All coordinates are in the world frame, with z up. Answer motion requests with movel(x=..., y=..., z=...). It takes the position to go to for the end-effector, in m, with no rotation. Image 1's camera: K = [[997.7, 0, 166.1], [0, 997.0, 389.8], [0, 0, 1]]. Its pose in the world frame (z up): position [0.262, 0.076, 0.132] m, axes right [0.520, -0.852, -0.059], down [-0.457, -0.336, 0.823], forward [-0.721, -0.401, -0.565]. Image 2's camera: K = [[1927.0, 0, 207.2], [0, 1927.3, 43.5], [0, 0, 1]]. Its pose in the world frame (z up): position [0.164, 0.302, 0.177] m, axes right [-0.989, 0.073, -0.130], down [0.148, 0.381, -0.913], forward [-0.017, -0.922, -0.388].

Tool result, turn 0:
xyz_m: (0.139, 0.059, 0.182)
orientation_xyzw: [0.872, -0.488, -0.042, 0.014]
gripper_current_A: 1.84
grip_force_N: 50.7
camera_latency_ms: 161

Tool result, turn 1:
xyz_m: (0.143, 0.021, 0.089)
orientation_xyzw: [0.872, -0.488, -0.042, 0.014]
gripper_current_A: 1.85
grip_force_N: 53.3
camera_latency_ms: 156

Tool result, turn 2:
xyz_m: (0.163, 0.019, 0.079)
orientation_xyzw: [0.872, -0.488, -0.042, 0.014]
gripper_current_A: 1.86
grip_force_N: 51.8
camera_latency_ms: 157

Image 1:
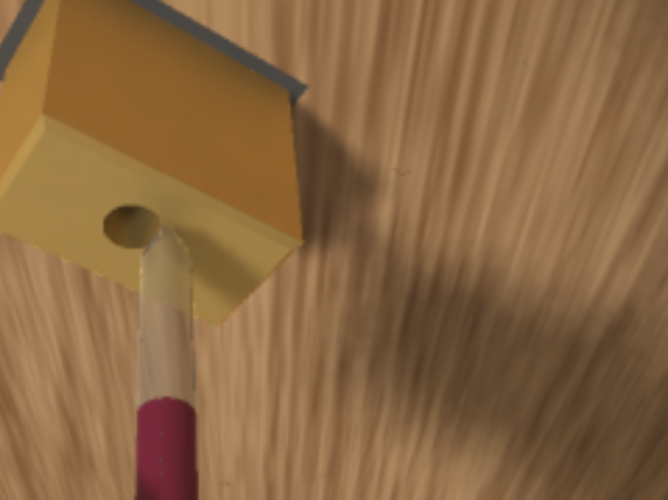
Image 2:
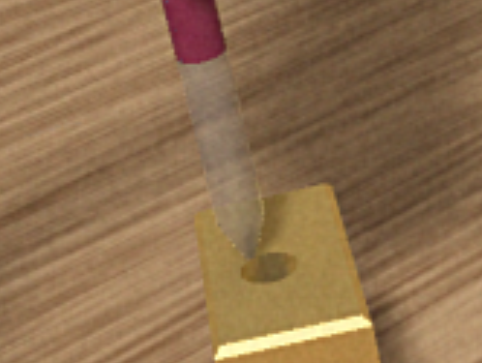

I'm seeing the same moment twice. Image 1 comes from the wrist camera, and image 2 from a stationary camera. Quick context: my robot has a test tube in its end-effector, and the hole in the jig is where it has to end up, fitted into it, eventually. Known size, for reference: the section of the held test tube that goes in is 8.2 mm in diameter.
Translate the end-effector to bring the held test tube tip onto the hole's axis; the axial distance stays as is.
movel(x=0.160, y=0.024, z=0.079)

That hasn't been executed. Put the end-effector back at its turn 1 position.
movel(x=0.143, y=0.021, z=0.089)

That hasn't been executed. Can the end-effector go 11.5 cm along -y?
movel(x=0.163, y=-0.096, z=0.079)
